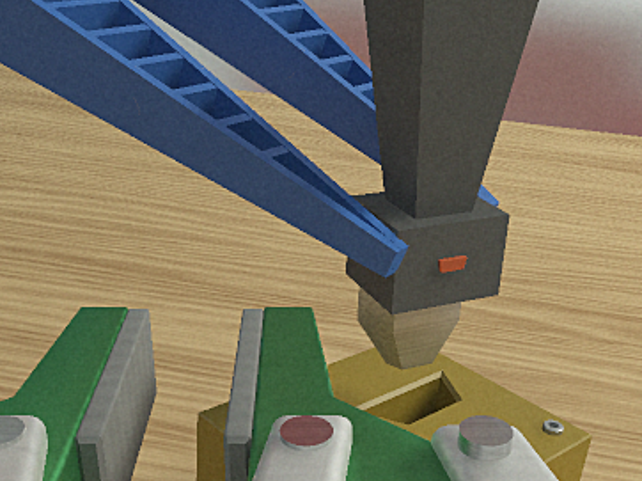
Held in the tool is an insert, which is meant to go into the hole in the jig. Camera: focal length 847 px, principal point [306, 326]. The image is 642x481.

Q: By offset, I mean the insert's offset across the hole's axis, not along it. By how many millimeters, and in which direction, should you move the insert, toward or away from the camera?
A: 5 mm away from the camera

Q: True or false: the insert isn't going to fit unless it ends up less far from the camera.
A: False

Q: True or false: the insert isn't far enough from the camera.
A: True

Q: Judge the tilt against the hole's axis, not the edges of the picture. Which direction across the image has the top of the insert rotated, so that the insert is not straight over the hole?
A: Left

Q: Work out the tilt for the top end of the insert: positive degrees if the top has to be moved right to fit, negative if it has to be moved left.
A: +3°

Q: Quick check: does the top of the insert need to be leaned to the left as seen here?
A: No.

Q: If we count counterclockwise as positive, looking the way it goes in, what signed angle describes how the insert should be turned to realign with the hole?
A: 17°

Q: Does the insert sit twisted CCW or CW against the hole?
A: It sits twisted 17° CW.

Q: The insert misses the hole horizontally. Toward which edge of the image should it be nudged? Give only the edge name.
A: right

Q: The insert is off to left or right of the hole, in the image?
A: Left
